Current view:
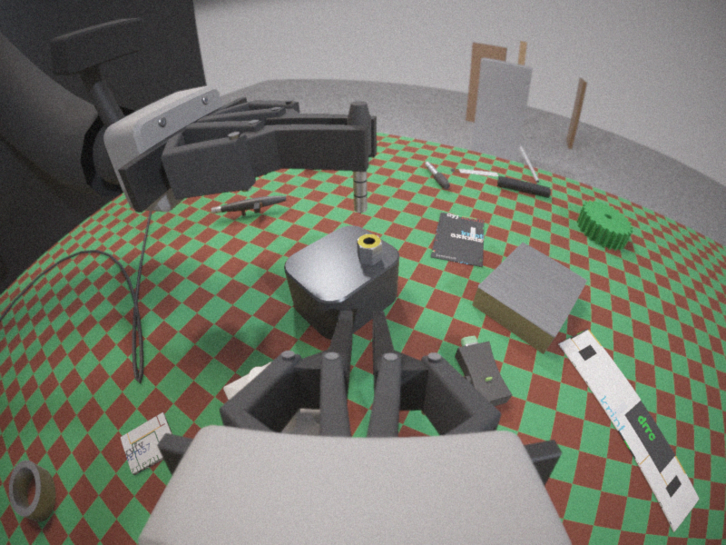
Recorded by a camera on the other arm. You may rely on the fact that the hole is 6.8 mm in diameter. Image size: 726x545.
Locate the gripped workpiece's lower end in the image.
[360, 210]
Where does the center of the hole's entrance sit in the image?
[369, 241]
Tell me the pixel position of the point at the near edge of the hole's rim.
[369, 245]
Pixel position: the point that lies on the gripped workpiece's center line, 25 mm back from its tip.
[359, 162]
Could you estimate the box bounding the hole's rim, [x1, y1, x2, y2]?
[362, 237, 375, 245]
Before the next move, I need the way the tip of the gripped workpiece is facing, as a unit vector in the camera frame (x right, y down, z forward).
[0.01, 0.71, 0.71]
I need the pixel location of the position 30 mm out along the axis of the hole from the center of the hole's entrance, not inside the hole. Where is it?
[368, 191]
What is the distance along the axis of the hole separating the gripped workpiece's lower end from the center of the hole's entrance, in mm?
23.8
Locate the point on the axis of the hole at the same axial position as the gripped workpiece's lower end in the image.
[368, 202]
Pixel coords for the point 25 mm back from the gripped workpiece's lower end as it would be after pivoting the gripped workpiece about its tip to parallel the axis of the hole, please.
[358, 162]
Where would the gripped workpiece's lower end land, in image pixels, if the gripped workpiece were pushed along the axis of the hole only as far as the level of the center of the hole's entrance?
[362, 249]
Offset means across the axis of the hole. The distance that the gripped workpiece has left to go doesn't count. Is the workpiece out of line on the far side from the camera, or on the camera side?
On the camera side, 6.9 mm.
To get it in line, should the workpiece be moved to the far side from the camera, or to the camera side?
To the far side from the camera, 6.9 mm.
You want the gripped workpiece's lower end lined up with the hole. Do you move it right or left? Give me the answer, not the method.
Right
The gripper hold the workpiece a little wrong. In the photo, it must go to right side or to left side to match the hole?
Right side
